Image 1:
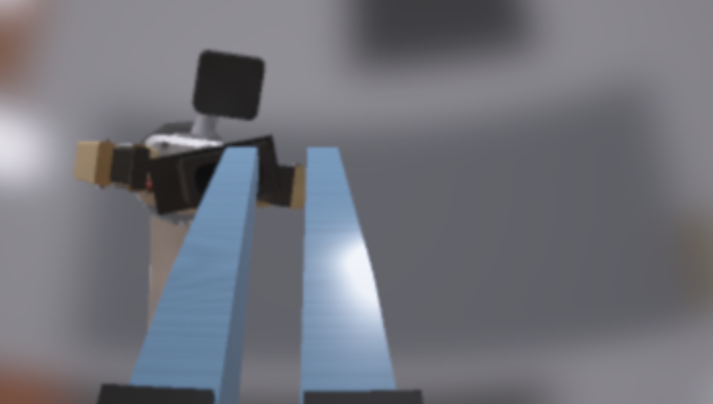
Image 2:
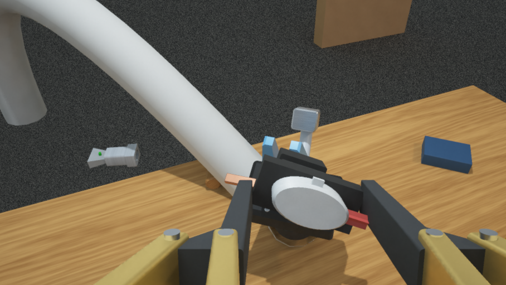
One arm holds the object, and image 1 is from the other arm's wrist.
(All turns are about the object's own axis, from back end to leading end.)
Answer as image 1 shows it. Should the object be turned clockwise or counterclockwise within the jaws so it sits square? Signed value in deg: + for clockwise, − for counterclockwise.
18
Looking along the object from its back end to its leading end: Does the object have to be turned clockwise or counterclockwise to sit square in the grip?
Counterclockwise
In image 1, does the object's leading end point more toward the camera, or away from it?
Toward
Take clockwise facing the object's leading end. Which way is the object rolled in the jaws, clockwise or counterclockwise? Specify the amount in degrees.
Counterclockwise, 18°
